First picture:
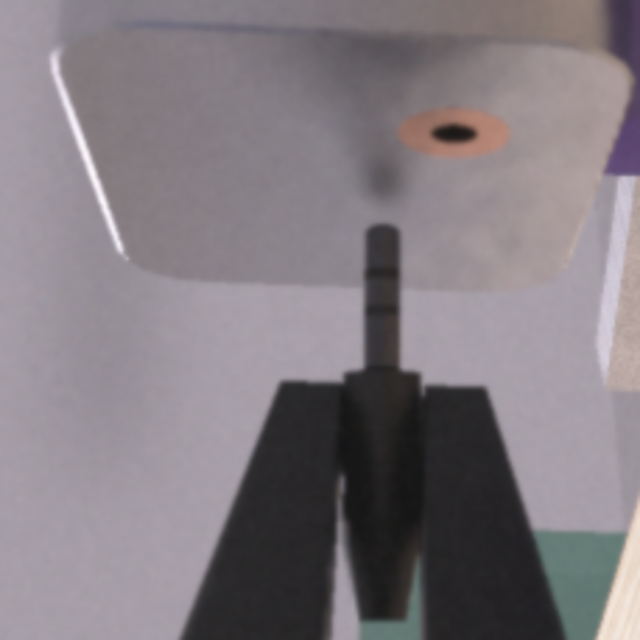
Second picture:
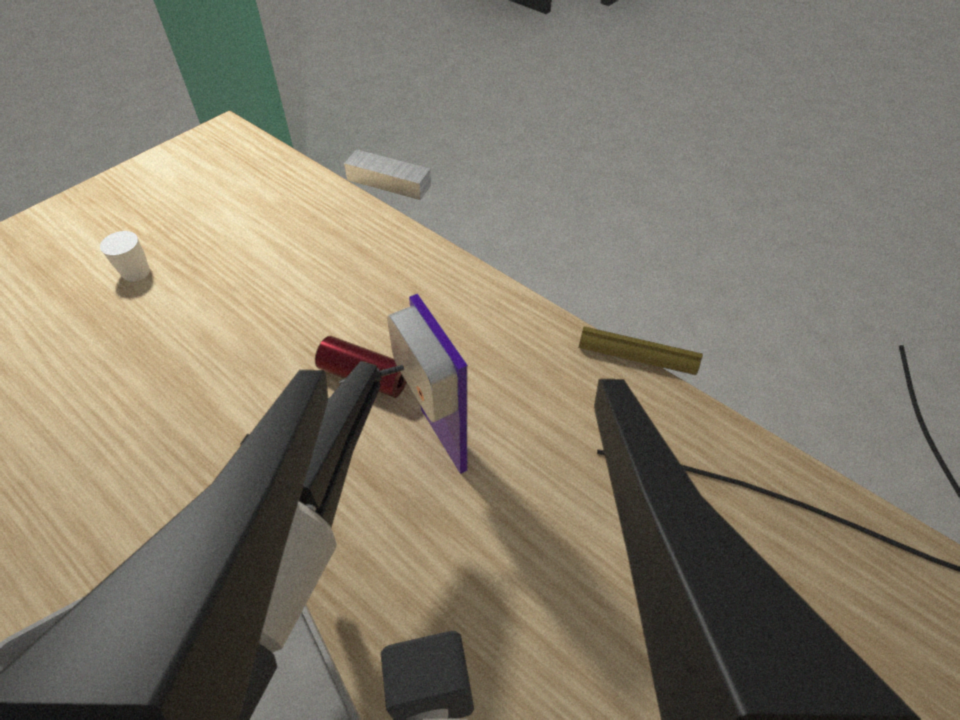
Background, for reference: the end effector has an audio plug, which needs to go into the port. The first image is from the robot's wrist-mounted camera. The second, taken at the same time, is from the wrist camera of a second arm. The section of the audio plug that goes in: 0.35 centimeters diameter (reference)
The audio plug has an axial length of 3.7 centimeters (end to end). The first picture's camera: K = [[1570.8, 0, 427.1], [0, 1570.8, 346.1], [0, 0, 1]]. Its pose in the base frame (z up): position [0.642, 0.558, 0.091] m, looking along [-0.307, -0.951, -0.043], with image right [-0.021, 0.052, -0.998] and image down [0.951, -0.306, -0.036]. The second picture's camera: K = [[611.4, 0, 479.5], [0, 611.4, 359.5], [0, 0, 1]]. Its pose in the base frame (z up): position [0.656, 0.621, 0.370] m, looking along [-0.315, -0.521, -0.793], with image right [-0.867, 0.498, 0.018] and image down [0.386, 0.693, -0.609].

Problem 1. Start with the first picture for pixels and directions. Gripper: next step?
Swing the audio plug's rear end 11° towards the camera, pivoting on its tip. Move the audio plug 6 mm right and 17 mm towards the camera. Then guide it straight in.
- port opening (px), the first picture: (454, 133)
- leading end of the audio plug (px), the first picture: (382, 226)
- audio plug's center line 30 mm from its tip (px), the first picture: (381, 545)
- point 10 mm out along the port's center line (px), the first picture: (452, 243)
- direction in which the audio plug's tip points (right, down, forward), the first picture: [0.00, -0.99, 0.13]
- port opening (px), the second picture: (420, 393)
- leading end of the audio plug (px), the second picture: (403, 367)
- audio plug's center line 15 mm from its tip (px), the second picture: (378, 374)
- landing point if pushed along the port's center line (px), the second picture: (406, 366)
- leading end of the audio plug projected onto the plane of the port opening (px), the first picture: (383, 210)
